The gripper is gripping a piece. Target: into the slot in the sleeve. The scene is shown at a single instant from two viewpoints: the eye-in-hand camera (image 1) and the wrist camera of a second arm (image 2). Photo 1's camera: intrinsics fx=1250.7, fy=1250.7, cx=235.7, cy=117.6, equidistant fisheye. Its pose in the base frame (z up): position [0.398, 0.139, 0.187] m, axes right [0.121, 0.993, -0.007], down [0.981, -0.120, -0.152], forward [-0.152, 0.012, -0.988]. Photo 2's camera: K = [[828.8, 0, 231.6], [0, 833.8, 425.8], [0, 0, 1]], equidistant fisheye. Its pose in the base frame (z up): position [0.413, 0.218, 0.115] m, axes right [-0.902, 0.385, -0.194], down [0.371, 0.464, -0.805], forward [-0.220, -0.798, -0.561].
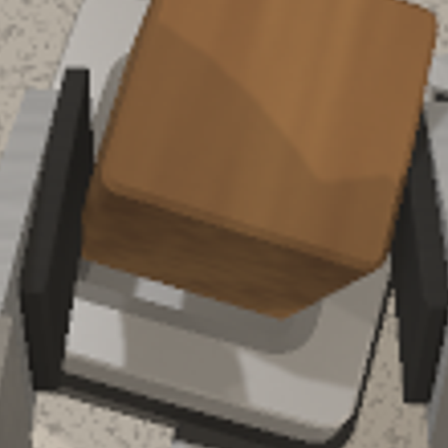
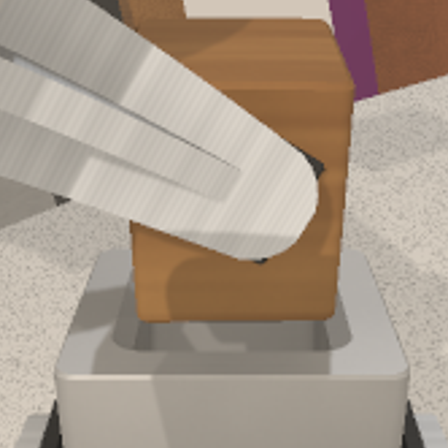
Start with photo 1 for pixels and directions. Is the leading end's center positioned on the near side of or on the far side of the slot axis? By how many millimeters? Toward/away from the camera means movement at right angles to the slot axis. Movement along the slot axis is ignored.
0 mm
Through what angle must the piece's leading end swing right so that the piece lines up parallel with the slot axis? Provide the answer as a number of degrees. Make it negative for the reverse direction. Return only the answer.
12
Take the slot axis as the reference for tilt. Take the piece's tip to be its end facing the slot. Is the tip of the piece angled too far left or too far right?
Too far left
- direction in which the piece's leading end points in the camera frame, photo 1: [-0.21, 0.28, 0.94]
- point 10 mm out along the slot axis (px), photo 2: (232, 215)
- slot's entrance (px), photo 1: (209, 195)
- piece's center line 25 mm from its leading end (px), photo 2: (235, 52)
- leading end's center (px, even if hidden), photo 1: (209, 181)
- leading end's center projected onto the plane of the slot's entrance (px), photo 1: (210, 193)
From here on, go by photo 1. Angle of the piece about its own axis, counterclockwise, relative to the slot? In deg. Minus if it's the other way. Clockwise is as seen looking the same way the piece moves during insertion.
1
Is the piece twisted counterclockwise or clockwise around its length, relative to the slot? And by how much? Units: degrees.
counterclockwise, 1°
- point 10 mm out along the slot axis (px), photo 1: (207, 161)
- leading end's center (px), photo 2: (234, 268)
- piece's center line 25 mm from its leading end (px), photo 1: (278, 95)
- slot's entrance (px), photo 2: (232, 300)
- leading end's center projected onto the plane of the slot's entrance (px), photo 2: (234, 300)
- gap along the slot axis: 4 mm
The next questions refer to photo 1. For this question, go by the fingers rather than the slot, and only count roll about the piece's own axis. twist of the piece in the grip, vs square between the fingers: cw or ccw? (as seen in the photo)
cw
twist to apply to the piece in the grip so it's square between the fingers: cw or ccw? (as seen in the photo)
ccw
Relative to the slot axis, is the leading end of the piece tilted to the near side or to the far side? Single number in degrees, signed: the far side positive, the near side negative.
4
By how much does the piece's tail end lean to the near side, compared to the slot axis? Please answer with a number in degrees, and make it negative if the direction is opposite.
4
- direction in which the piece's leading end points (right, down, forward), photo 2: [0.00, 0.71, 0.70]
